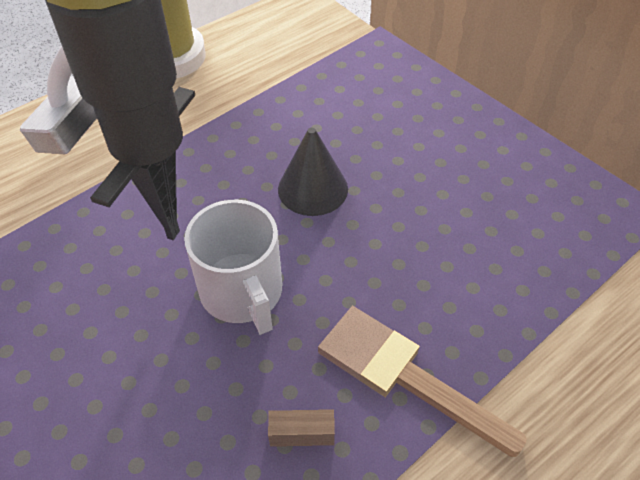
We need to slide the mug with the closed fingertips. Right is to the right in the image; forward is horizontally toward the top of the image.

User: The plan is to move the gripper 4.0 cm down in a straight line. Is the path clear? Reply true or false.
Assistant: true
